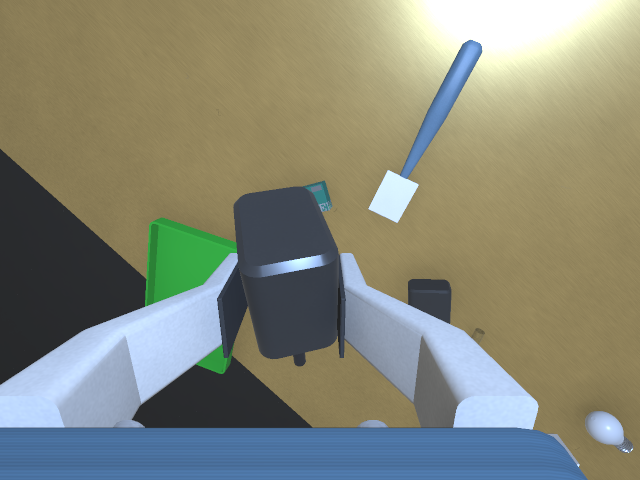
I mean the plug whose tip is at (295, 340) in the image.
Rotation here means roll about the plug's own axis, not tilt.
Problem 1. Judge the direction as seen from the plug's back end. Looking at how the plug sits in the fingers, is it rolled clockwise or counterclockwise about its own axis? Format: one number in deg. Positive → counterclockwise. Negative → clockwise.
14
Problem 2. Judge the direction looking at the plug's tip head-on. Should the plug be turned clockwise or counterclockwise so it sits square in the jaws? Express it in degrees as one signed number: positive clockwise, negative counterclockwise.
-14
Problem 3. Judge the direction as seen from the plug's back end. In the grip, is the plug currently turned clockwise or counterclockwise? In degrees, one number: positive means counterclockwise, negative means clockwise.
14
